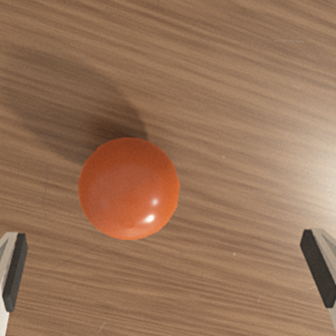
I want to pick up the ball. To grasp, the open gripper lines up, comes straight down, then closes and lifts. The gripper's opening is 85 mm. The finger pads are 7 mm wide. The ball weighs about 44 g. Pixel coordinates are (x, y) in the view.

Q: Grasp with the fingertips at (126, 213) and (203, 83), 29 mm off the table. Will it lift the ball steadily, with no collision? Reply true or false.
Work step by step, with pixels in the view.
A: Way in: a finger hits the ball at (120, 238).
Answer: false
